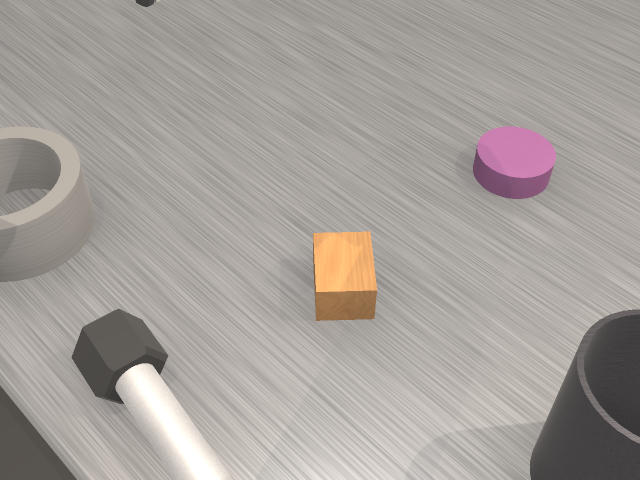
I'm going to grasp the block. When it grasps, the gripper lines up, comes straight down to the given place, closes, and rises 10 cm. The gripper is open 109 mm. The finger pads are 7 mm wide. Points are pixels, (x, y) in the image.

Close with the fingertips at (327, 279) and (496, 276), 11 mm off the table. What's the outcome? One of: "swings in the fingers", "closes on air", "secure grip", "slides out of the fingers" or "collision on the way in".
collision on the way in
